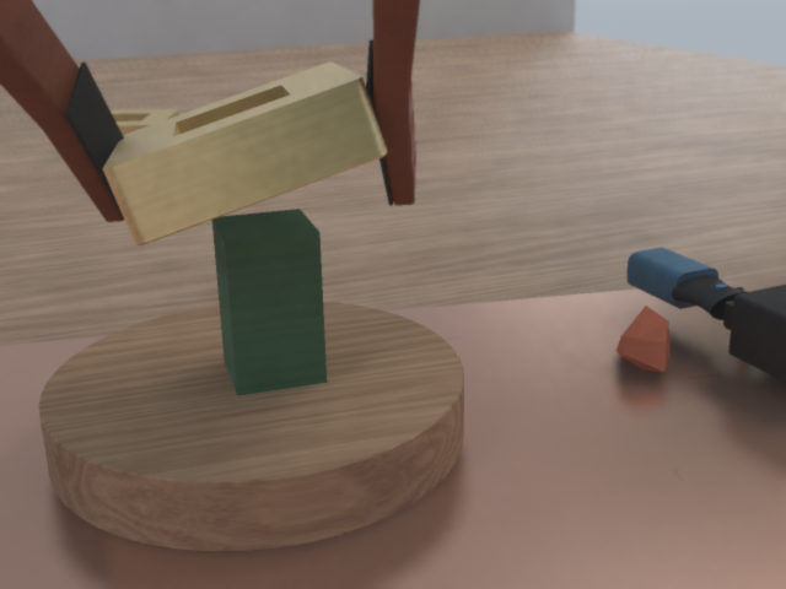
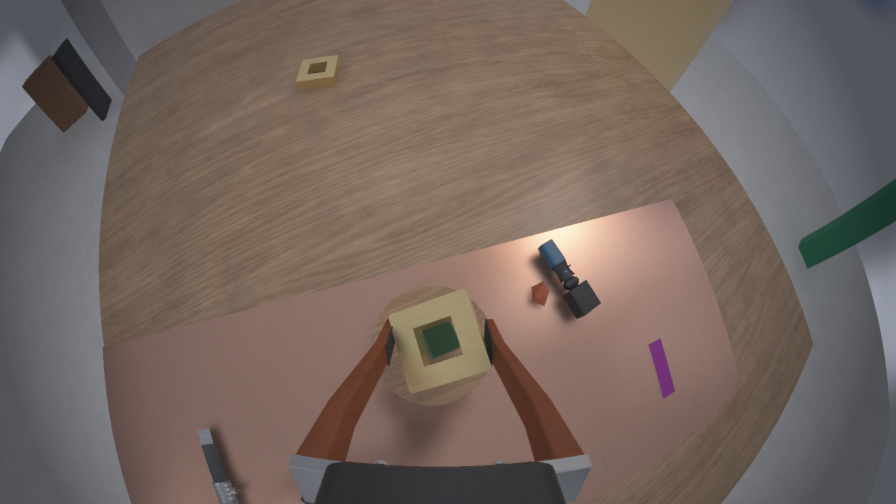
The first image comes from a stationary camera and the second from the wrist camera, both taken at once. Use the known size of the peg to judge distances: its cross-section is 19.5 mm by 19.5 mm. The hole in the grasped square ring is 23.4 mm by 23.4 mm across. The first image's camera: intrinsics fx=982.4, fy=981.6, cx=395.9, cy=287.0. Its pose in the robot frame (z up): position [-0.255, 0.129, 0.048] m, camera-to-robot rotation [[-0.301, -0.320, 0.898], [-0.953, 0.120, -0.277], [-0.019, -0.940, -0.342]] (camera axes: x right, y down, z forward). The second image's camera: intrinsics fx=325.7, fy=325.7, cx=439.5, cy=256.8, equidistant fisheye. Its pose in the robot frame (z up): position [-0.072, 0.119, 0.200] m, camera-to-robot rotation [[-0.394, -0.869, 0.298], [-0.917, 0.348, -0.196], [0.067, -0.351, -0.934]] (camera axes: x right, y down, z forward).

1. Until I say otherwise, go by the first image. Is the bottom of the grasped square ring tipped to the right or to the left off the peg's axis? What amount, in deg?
17° right

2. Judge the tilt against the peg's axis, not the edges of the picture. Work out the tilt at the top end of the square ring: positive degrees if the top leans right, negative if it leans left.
-17°

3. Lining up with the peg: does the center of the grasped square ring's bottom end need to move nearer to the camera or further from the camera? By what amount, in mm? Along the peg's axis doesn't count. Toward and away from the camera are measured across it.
4.0 mm further

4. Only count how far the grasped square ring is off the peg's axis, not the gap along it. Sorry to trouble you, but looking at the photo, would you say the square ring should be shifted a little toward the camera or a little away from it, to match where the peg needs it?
away

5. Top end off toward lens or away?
away

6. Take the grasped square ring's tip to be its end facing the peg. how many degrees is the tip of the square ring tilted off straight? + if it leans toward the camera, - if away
+3°

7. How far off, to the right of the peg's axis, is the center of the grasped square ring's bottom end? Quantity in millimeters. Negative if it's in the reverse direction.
-0.9

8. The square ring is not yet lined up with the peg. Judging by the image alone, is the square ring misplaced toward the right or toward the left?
Toward the left

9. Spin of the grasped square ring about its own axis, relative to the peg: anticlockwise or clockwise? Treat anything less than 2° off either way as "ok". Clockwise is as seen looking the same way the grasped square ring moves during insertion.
Clockwise

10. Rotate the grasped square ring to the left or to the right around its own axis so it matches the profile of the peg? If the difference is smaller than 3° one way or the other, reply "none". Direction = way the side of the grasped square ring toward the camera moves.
Right

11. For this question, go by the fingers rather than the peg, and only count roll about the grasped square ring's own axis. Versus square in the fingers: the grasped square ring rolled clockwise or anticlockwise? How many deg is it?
17° anticlockwise
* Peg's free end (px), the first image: x=264, y=224
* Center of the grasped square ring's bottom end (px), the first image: x=256, y=178
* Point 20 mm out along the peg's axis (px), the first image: x=257, y=130
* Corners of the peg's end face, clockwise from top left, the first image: x=211, y=217, x=299, y=208, x=319, y=232, x=224, y=242
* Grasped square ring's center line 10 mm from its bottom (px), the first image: x=239, y=131
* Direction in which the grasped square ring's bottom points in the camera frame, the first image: [0.31, 0.89, 0.32]
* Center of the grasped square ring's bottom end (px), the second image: x=443, y=343
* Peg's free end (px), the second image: x=441, y=338
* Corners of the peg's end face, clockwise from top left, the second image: x=421, y=330, x=449, y=319, x=461, y=346, x=433, y=358
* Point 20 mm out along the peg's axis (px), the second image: x=444, y=334
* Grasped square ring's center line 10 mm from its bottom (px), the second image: x=439, y=341
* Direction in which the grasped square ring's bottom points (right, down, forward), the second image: [0.23, 0.32, 0.92]
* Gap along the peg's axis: 11.0 mm
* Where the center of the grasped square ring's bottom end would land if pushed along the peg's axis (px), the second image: x=441, y=344
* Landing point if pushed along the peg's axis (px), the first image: x=260, y=230
